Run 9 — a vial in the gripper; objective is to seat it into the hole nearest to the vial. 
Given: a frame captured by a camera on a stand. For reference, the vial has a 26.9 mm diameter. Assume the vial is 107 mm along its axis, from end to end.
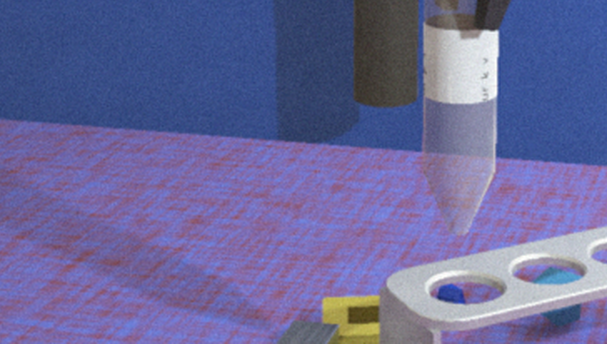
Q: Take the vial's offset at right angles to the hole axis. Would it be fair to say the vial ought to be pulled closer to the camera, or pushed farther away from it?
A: pushed

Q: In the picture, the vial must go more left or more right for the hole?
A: More right

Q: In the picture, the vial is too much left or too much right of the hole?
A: Too much left

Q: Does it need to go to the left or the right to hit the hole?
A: right
